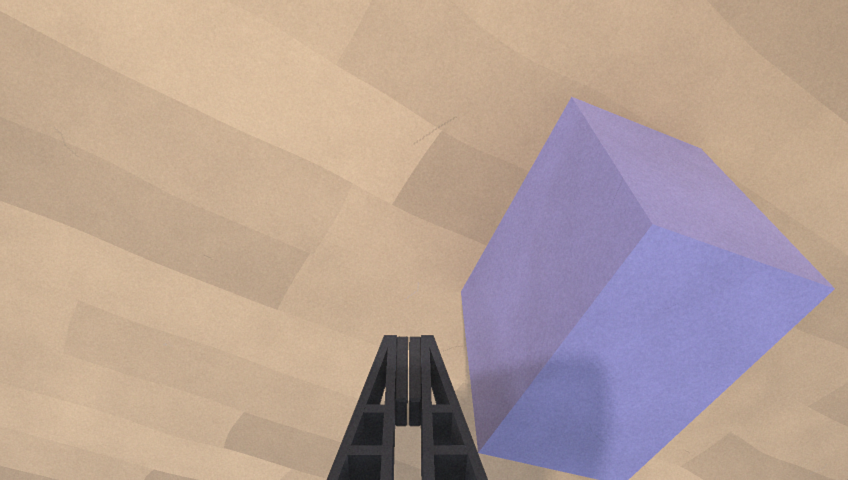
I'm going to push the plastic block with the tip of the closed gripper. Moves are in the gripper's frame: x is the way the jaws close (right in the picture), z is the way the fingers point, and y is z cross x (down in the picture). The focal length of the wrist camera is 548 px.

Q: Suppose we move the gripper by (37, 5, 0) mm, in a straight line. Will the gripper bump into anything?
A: Yes.

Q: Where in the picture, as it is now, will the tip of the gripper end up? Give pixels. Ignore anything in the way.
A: (572, 366)

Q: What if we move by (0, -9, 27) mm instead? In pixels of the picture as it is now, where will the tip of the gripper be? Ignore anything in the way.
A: (409, 244)

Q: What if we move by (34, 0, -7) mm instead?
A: (572, 375)

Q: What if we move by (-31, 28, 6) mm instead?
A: (285, 407)

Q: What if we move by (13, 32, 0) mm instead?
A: (459, 437)

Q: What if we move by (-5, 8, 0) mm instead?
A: (387, 374)
